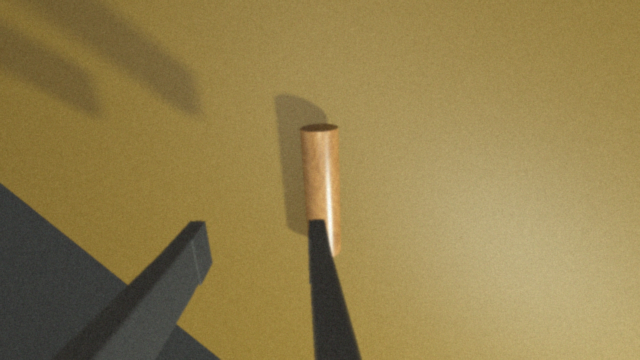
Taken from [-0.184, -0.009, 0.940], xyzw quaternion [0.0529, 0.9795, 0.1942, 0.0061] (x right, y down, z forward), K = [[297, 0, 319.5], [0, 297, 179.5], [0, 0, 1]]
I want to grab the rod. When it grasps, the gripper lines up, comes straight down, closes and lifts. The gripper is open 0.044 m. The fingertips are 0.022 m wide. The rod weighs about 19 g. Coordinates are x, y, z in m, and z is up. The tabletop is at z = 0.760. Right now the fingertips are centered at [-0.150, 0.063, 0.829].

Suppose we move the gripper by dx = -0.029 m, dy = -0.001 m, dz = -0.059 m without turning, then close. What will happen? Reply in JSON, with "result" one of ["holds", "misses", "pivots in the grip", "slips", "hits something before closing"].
{"result": "holds"}
